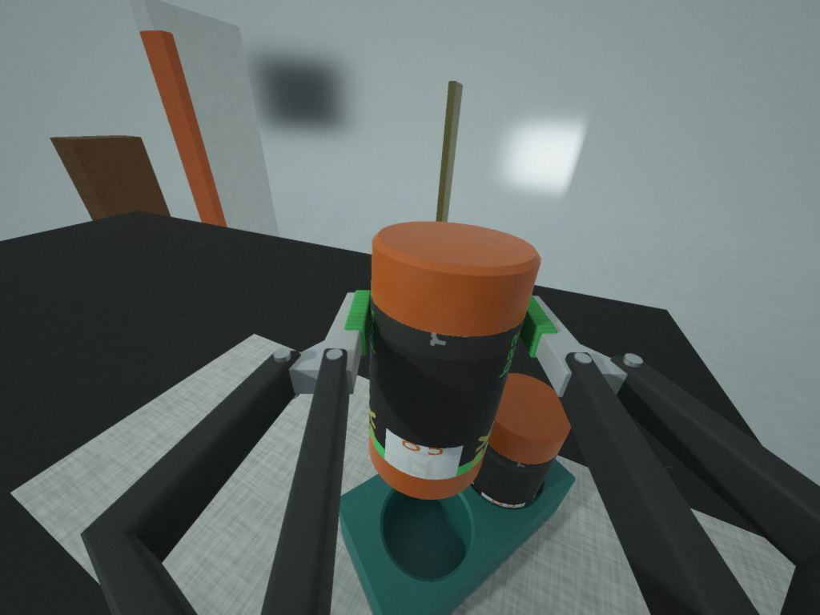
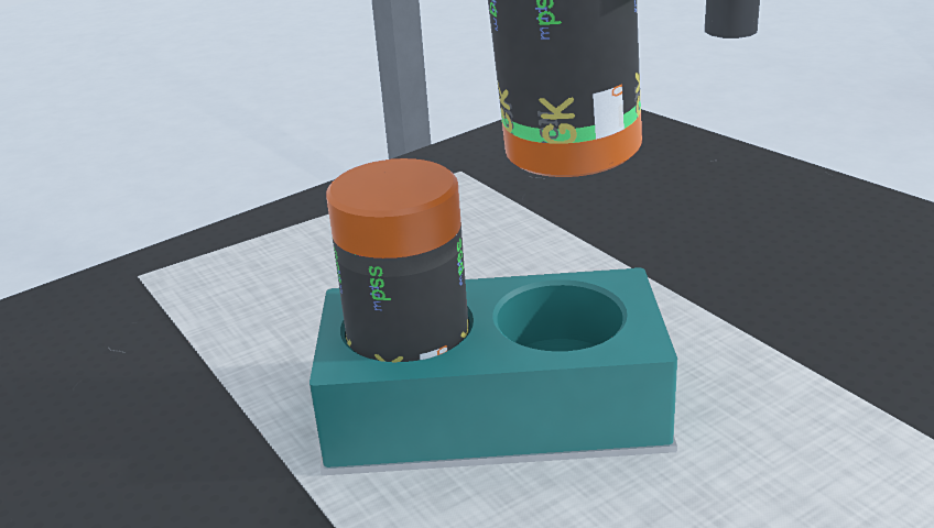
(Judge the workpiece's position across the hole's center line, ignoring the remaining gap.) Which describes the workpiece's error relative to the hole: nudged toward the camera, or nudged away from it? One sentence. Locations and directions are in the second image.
It's nudged toward the camera.
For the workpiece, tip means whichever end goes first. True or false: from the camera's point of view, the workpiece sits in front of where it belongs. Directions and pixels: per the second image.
True
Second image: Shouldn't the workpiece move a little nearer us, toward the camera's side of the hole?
No
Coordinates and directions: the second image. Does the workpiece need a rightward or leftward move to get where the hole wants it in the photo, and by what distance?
Leftward, 7 mm
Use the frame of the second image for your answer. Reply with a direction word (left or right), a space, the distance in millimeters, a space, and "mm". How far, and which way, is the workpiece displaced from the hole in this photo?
right 7 mm
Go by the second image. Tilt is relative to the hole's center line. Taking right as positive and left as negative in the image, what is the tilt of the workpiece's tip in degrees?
4°
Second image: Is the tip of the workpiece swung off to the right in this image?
Yes.
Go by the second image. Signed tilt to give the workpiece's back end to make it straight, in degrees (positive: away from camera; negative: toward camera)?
+3°
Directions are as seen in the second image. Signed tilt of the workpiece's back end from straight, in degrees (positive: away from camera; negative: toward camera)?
-3°
